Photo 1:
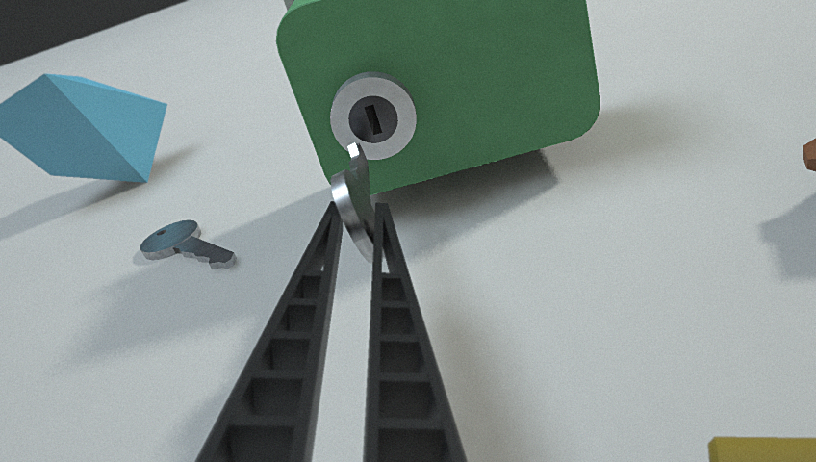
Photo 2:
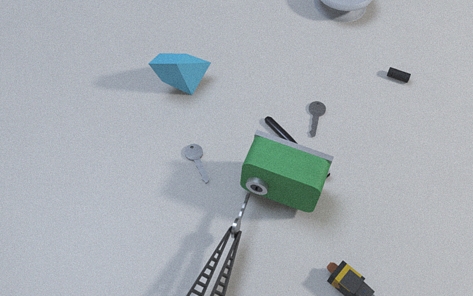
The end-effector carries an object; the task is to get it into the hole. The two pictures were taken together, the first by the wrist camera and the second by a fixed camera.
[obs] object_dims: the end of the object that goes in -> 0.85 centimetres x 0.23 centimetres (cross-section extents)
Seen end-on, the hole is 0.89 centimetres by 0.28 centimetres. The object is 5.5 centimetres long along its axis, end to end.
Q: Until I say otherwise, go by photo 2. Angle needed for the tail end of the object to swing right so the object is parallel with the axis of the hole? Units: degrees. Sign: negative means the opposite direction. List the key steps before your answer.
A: Tip at (248, 192)
50 mm back along its center line: (234, 232)
If it were straight, that would be at (232, 232)
The difference has a component of 2.3 px right
At about 0.96 px/mm, that's 2.3 / 0.96 = 2.4 mm
Its tail end leans asin(2.4 / 50) = 3° that way, so its tip points left
Answer: -3
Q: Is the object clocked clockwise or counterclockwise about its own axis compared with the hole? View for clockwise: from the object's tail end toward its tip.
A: counterclockwise
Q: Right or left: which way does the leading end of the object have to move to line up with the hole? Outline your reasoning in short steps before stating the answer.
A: Tip at (248, 192), hole at (256, 188)
Gap along the axis ≈ 5.5 mm
Pushed straight in, it lands at (250, 188)
Its miss has a component of 5.2 px left
Scale that way ≈ 0.91 px/mm
Offset = 5.2 / 0.91 = 5.7 mm
Answer: right
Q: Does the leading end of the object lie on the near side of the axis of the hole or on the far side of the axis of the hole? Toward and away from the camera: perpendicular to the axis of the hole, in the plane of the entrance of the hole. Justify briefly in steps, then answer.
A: Photo 2: tip at (248, 192), hole at (256, 188)
Photo 1: tip at (357, 148), hole at (373, 119)
Let g be the gap along the axis, d the offset away from photo 2's camera, and s the offset to the right in photo 2
s ≈ -5.7 mm
In photo 2 it looks 7.4 mm out along the axis: 0.89 g + 0.45 d = 7.4
In photo 1 it looks 8.3 mm out along the axis: 0.32 g + 0.92 d - 0.22 s = 8.3
Solving: g = 5.4 mm, d = 5.8 mm
Answer: far side
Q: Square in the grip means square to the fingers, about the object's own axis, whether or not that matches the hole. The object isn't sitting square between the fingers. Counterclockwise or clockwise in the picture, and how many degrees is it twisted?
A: Counterclockwise, 28°
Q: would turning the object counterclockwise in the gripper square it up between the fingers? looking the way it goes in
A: no
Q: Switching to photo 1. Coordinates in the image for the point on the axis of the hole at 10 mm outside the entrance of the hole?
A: (372, 131)
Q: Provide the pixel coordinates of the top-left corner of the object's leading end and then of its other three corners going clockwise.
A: (351, 146), (359, 142), (363, 150), (355, 153)
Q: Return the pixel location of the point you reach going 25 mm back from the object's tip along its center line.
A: (358, 182)
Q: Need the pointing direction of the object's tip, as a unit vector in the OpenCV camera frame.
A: [-0.08, -0.46, 0.88]
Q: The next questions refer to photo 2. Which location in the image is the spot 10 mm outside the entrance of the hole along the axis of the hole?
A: (253, 195)
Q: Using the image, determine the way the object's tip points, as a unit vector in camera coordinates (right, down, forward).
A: [0.32, -0.80, 0.51]
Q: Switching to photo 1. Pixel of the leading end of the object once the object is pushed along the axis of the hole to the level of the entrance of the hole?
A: (358, 141)
